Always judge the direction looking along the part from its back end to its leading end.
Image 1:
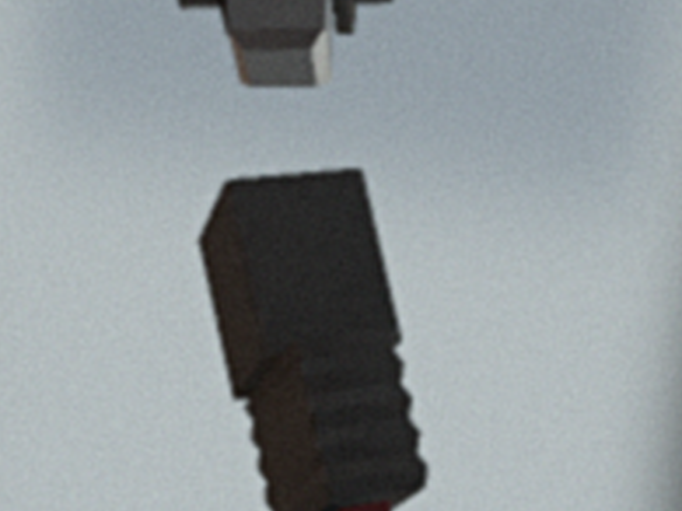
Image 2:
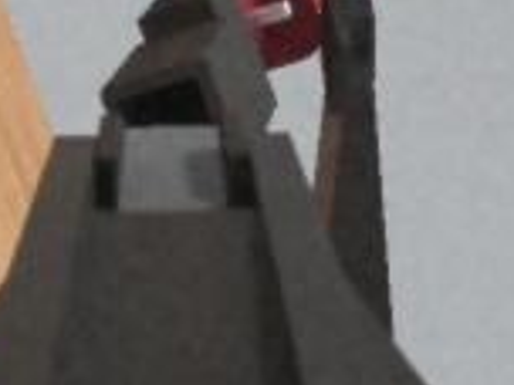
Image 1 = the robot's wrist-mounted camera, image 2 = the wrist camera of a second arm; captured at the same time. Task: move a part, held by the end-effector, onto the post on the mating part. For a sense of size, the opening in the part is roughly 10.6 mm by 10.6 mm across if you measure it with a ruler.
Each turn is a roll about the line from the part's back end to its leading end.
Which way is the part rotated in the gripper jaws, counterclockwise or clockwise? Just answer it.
Clockwise

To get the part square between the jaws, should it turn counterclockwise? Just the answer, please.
Yes
